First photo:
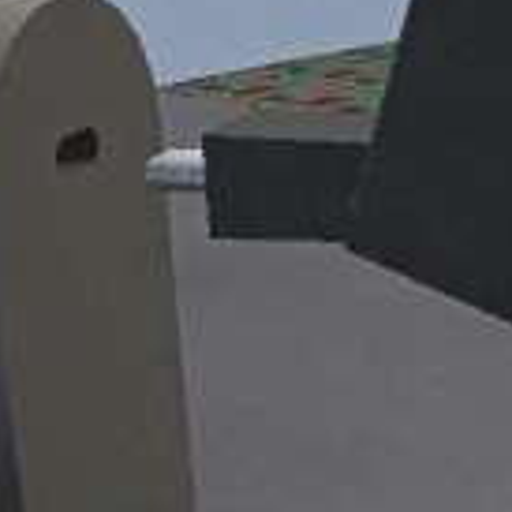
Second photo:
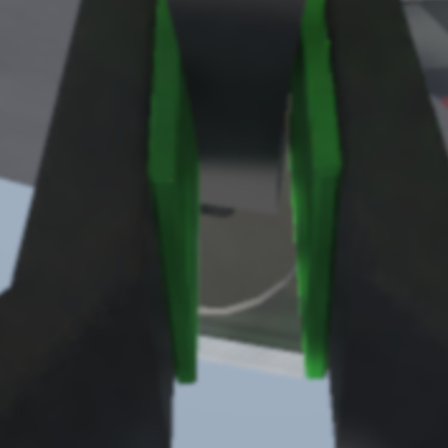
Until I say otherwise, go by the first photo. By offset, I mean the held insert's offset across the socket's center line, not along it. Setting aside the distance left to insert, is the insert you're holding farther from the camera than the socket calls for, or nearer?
Nearer
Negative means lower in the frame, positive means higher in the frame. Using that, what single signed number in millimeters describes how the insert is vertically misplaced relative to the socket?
-1.1 mm
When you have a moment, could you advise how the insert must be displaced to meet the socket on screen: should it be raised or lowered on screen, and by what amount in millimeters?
Raised, 1.1 mm
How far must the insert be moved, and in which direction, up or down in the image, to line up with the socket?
1.1 mm up
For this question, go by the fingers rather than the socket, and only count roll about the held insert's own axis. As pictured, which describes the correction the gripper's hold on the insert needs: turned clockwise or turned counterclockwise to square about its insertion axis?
It needs to be turned counterclockwise.
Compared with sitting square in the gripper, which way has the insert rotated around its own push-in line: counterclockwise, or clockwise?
It has rotated clockwise, by 11 degrees.
